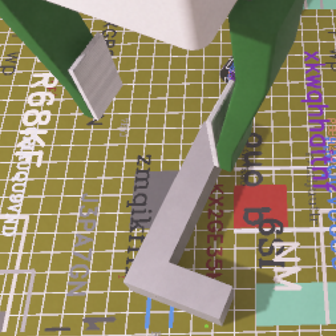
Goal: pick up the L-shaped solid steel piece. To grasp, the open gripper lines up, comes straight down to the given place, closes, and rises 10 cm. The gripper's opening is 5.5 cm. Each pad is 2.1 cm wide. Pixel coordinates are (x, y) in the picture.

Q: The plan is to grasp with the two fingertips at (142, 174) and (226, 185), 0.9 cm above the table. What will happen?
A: It's held firmly, and lifts cleanly.
